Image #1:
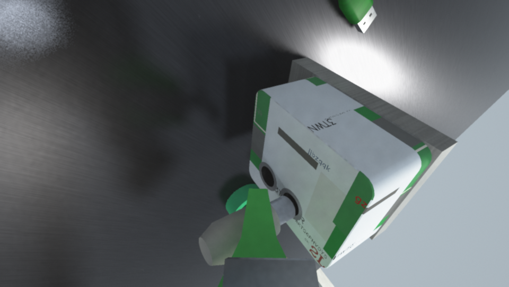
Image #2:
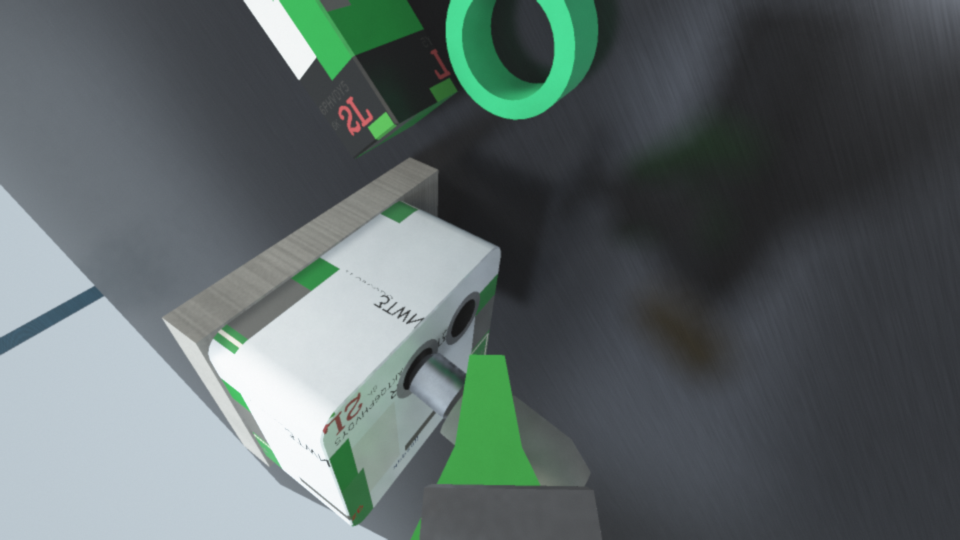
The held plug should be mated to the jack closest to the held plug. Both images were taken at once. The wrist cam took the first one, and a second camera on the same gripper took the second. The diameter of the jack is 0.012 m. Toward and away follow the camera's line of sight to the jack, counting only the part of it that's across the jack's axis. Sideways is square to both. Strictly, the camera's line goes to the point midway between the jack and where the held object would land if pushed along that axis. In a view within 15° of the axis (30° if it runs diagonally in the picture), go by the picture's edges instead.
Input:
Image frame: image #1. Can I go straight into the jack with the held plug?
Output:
No. Tilt the held plug's tail end 8 degrees away from the camera, pivoting on its leading end. Shift the held plug 0.1 cm toward the camera. Then slide it straight in.
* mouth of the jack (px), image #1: x=290, y=204
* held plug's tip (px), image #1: x=289, y=205
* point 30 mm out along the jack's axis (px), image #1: x=237, y=232
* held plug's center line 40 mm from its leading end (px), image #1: x=218, y=244
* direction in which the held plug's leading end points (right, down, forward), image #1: [0.79, -0.24, 0.56]
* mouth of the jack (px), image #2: x=418, y=368
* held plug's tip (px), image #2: x=420, y=367
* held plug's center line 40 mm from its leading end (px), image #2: x=554, y=475
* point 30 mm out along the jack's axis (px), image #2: x=521, y=433
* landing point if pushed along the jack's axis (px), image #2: x=418, y=366
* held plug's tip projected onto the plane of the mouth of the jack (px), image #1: x=290, y=205
